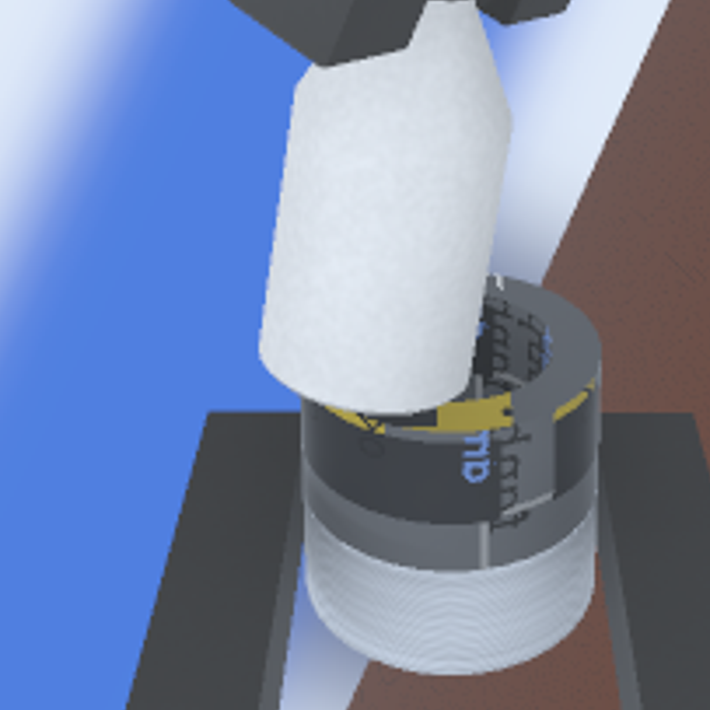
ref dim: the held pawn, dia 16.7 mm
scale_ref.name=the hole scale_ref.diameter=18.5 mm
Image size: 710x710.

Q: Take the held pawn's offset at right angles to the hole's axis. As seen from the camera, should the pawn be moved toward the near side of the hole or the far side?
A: far
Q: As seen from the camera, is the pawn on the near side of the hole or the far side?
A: near
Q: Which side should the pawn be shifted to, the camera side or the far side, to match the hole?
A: The far side, 13.7 mm.
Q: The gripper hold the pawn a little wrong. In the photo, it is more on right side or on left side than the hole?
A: Left side
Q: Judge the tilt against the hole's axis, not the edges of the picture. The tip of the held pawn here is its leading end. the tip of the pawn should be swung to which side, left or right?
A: right
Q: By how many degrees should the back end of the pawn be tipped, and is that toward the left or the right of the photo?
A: 9.1°, toward the left.
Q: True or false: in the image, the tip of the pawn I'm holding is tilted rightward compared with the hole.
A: False
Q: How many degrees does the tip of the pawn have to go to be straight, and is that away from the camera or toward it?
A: 4.8°, away from the camera
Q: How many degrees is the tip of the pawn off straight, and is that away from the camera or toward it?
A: 4.8°, toward the camera
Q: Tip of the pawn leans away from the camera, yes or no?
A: No
